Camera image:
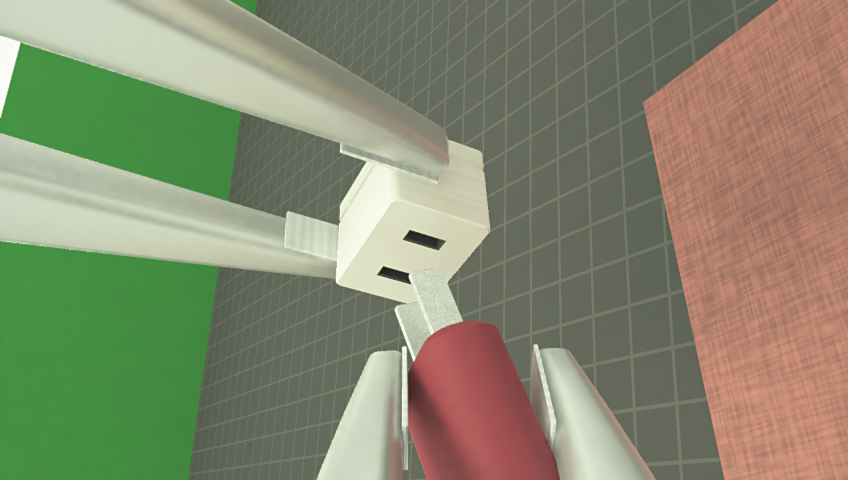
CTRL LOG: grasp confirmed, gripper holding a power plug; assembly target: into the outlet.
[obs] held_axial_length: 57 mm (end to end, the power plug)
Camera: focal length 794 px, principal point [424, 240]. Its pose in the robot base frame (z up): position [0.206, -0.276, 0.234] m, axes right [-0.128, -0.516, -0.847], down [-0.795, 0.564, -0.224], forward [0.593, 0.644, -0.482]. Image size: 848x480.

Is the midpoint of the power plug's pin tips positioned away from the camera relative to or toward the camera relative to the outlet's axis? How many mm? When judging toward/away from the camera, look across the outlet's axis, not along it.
Toward, 2.0 mm
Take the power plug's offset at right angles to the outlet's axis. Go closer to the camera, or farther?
Farther.
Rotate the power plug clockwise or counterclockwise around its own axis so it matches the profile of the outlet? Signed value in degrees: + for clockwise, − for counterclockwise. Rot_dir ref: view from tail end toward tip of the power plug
14
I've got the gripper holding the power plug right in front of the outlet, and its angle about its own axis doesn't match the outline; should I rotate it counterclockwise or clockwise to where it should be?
Rotate it 14° clockwise.
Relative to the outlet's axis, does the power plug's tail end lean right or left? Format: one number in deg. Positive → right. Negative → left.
18
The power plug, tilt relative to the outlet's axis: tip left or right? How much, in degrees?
Left, 18 deg
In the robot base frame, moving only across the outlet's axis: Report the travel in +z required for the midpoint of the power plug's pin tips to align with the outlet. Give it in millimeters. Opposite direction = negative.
-0.1
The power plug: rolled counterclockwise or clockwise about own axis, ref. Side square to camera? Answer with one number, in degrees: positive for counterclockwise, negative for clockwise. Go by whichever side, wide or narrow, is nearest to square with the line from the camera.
-24
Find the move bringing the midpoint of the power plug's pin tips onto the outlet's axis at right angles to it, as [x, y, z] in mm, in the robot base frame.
[0.0, 2.2, -0.1]
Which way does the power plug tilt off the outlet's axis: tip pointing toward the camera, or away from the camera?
Toward
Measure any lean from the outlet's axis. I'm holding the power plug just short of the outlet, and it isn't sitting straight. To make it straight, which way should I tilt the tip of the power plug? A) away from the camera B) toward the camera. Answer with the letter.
A
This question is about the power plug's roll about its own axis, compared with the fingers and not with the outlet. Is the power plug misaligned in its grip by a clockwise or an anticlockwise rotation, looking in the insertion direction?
Clockwise
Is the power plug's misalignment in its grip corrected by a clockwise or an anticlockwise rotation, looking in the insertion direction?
Anticlockwise
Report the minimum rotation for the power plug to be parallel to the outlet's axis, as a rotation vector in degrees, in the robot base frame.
[0, 20, -2]
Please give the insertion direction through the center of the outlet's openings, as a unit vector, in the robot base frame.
[0.99, 0.00, -0.12]
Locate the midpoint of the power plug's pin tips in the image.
[416, 287]
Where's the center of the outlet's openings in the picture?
[410, 258]
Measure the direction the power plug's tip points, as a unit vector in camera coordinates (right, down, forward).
[-0.33, -0.81, 0.49]
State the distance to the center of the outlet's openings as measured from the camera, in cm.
16.4 cm
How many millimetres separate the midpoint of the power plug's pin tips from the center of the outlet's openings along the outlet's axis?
9.0 mm
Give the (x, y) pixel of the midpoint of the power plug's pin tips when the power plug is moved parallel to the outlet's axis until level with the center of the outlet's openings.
[415, 252]
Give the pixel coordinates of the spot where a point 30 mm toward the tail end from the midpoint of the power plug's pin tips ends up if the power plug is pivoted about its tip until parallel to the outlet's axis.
[419, 426]
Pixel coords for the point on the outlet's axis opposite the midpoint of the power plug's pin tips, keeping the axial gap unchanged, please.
[411, 293]
